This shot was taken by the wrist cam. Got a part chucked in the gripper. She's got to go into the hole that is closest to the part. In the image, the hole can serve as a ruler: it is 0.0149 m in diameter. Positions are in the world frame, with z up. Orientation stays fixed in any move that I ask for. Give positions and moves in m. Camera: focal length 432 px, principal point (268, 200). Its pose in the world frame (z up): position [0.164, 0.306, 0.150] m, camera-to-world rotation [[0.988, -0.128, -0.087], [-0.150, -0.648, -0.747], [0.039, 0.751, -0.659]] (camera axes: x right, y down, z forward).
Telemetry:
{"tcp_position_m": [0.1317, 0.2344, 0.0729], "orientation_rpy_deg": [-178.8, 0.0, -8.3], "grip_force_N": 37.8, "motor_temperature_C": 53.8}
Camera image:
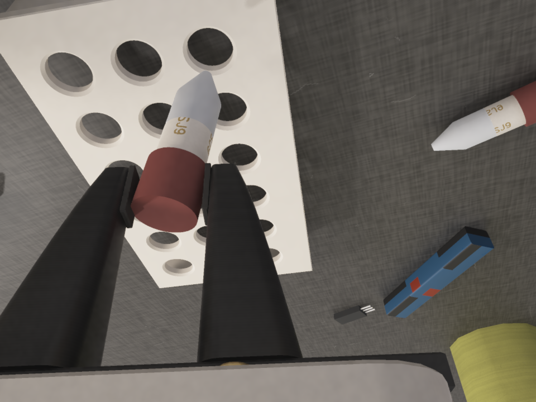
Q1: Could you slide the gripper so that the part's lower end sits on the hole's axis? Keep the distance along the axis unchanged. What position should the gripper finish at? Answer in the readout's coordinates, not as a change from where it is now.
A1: [0.1321, 0.2344, 0.0729]
